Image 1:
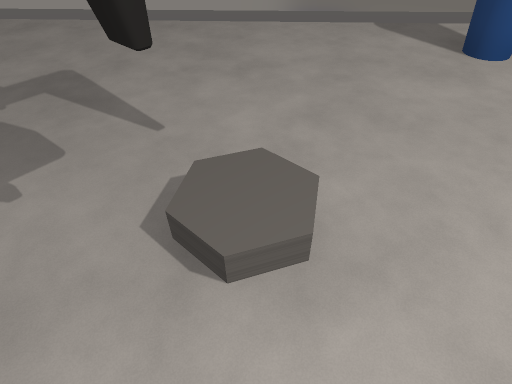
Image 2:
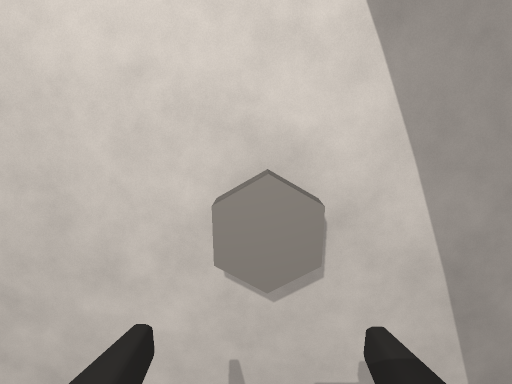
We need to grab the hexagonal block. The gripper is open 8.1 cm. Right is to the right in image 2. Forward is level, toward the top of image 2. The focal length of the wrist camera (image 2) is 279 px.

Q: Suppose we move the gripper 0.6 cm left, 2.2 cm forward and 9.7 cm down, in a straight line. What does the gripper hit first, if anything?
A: The hexagonal block

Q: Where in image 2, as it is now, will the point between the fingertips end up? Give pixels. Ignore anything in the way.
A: [251, 211]

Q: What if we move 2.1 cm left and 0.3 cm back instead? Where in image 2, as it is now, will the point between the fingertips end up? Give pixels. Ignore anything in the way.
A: [205, 347]

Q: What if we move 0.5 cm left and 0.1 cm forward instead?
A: [246, 337]

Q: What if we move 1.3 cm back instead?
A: [258, 368]

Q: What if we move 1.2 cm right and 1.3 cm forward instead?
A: [291, 312]
